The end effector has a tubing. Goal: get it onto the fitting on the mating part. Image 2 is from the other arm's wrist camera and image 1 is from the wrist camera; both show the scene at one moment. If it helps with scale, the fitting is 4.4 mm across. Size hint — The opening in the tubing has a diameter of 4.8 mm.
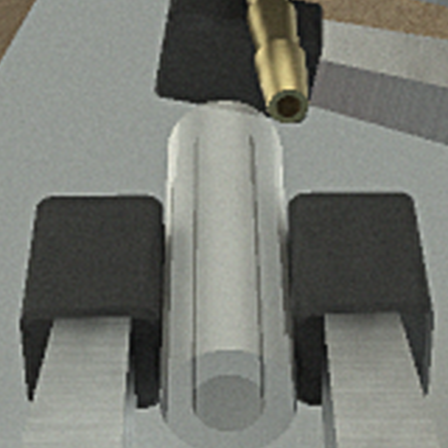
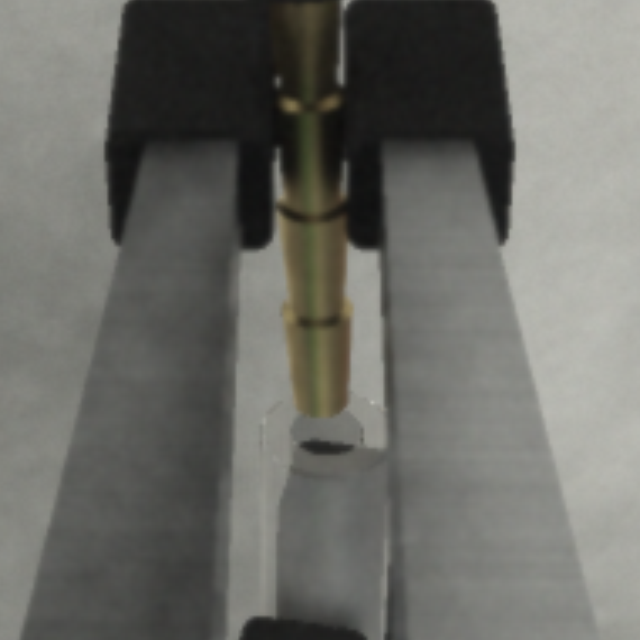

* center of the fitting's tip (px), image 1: (288, 106)
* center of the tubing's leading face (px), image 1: (224, 148)
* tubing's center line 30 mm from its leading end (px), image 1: (228, 389)
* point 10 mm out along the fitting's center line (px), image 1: (302, 177)
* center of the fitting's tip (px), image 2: (321, 401)
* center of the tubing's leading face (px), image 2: (327, 430)
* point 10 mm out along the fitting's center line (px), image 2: (326, 527)
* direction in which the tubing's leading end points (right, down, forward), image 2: [0.01, -0.83, -0.55]
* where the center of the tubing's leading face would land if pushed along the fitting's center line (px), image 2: (324, 346)
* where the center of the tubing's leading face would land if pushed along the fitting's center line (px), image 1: (218, 100)

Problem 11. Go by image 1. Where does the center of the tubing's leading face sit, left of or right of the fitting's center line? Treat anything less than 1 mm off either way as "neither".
left

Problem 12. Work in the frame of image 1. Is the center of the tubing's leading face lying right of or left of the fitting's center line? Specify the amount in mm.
left, 6 mm

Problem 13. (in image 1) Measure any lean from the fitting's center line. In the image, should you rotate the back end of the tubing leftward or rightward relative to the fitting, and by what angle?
Rightward, 3°

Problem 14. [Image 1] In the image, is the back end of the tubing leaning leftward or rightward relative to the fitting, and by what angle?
Leftward, 3°

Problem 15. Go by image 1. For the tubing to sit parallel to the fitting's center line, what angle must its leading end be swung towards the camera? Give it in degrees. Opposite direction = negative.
+4

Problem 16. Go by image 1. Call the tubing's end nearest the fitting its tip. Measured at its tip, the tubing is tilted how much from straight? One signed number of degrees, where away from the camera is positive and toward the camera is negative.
+4°

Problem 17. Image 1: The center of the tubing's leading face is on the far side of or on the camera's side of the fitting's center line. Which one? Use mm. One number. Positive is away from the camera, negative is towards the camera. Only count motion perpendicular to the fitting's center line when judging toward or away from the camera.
-2

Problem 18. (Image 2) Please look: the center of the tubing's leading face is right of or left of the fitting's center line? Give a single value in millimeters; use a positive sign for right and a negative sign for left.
0
